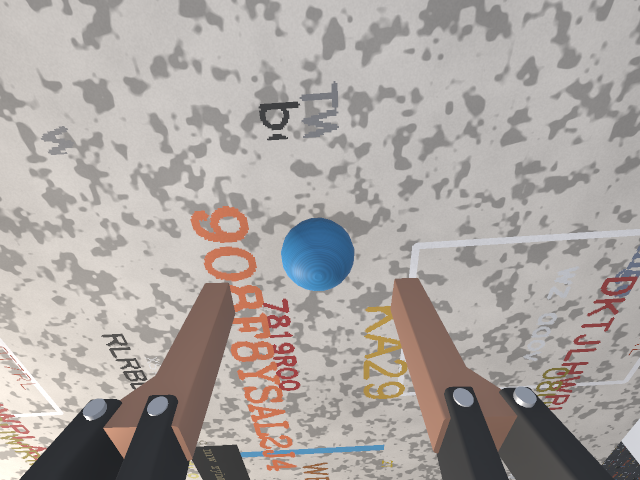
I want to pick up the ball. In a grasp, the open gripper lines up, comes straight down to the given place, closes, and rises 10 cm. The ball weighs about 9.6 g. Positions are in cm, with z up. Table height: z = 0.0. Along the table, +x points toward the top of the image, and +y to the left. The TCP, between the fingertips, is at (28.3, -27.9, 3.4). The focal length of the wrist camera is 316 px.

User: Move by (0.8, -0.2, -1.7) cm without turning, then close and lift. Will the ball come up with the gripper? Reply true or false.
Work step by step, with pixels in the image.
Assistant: Open fingertips: (244, 258) and (391, 254)
Their height above the table: 1.6 cm
Way in: clear.
The fingers overlap it by 1.5 cm from their tips.
Width at the pads: 3.0 cm
Once gripped, the pads press on it about 10° from head-on.
Weight: about 9.6 g
Center of mass: (317, 254), 0.0 cm horizontally from the middle of where it's gripped
The pads can hold that.
Answer: true

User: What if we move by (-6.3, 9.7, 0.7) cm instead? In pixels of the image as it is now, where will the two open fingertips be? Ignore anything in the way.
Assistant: (40, 414) and (174, 410)

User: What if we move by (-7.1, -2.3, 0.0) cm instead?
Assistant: (297, 404) and (419, 400)

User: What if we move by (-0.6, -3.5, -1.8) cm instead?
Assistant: (320, 280) and (458, 277)

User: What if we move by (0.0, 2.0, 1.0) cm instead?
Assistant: (172, 318) and (345, 314)

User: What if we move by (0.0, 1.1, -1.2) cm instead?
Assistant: (212, 280) and (360, 277)

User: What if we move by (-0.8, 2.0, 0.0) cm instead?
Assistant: (184, 314) and (340, 310)

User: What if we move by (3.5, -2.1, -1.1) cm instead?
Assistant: (282, 206) and (454, 202)

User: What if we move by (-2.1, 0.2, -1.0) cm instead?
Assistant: (239, 319) and (377, 315)
